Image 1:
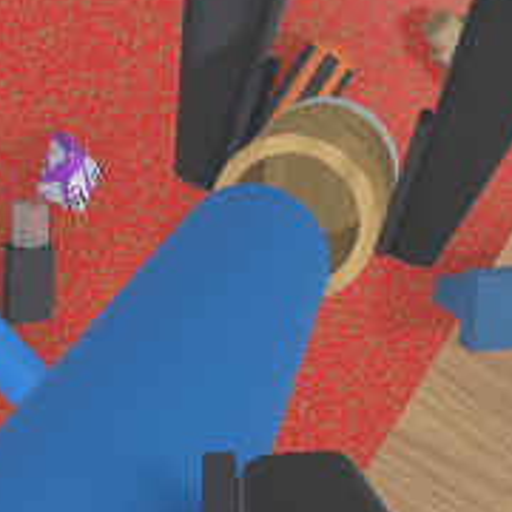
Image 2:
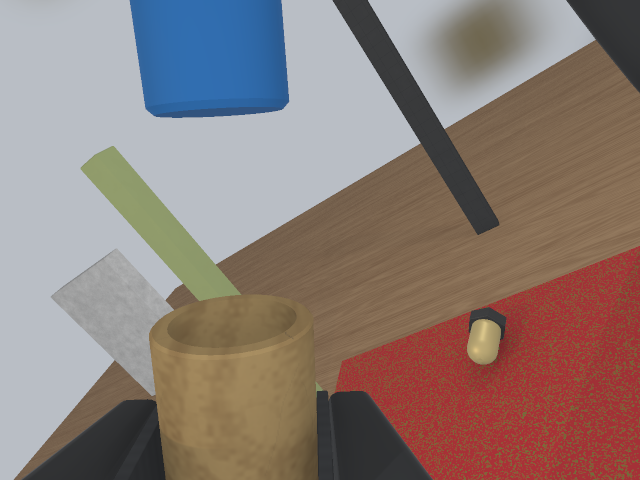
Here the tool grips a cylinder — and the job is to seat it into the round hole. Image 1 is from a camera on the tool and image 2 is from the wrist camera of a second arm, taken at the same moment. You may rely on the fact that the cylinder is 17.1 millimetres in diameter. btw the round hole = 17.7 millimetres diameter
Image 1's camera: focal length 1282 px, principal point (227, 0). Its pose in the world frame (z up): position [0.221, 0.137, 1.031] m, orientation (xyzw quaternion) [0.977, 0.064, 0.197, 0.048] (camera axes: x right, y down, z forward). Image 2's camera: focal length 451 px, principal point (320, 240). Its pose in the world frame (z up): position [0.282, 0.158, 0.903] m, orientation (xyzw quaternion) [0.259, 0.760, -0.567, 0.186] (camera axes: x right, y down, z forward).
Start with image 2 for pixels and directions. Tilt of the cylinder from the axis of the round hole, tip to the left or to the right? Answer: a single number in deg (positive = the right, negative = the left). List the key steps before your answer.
Tip at (220, 112)
10 mm back along its center line: (210, 25)
If it were straight, that would be at (213, 25)
The difference has a component of 3.1 px to the left
At about 8.67 px/mm, that's 3.1 / 8.67 = 0.4 mm
Its rear end leans asin(0.4 / 10) = 2° that way, so its tip points to the right
Answer: 2
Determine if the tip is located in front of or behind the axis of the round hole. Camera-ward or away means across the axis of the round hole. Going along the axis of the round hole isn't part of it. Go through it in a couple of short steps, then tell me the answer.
Image 2: tip at (220, 112), round hole at (233, 319)
Image 1: tip at (252, 258), round hole at (292, 219)
Let g be the gap along the axis, d the offset away from image 2's camera, and s the offset to the right in image 2
s ≈ 0.3 mm
In image 2 it looks 25.2 mm out along the axis: 0.93 g + 0.36 d = 25.2
In image 1 it looks 6.0 mm out along the axis: 0.28 g + 0.86 d + 0.43 s = 6.0
Solving: g = 28.0 mm, d = -2.3 mm
Answer: In front
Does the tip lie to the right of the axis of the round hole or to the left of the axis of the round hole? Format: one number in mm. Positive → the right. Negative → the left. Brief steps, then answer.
Tip at (220, 112), round hole at (233, 319)
Gap along the axis ≈ 27.8 mm
Pushed straight in, it lands at (236, 325)
Its miss has a component of 2.4 px to the right
Scale that way ≈ 7.4 px/mm
Offset = 2.4 / 7.4 = 0.3 mm
Answer: 0.3
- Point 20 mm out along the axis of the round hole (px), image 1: (265, 258)
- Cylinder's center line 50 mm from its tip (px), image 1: (148, 439)
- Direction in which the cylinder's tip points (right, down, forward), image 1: [0.17, -0.06, 0.98]
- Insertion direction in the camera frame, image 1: [0.20, -0.06, 0.98]
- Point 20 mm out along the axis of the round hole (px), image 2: (222, 176)
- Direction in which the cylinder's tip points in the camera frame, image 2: [0.07, 0.97, 0.22]
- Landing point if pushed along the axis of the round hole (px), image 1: (291, 203)
